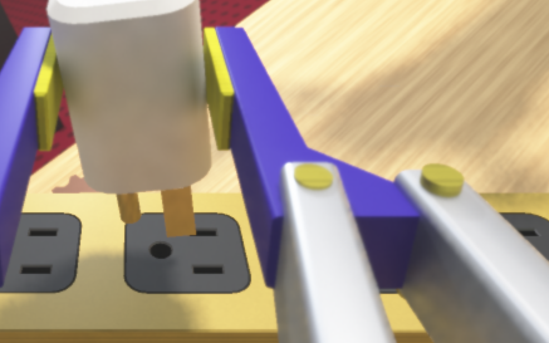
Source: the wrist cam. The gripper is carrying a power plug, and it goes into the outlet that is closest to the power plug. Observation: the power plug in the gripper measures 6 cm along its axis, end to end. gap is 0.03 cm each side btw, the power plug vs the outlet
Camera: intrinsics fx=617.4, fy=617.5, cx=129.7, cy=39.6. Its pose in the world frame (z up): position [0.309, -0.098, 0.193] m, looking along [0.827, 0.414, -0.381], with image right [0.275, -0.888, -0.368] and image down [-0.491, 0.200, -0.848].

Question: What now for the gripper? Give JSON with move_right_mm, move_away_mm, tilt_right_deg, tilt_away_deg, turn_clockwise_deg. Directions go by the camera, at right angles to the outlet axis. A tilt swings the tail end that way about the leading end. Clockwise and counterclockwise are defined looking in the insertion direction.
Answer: {"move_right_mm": 6.8, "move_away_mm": 7.7, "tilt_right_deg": 7, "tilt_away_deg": 6, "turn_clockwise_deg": 0}
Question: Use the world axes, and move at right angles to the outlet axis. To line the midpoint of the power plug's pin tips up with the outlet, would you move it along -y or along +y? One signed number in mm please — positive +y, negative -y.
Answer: -4
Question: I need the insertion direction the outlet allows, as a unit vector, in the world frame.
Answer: [-0.11, 0.35, -0.93]
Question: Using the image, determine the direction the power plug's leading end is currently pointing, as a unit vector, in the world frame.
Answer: [0.02, 0.26, -0.97]
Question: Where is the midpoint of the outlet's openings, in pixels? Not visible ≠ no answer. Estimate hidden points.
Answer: (184, 249)
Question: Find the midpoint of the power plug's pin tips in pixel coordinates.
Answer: (156, 215)
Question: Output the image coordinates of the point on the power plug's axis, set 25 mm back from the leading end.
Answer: (143, 127)
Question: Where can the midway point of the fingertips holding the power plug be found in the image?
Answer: (133, 53)
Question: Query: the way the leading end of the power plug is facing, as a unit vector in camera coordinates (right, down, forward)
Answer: [0.13, 0.86, 0.49]
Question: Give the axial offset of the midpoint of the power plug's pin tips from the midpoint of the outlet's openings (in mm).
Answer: 17
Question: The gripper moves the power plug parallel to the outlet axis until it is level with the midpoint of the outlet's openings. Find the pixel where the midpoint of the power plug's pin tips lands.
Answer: (155, 271)
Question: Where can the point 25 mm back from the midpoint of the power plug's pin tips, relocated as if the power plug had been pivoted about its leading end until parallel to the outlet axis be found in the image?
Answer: (158, 120)
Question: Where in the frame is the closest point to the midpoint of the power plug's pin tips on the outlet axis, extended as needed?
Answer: (186, 194)
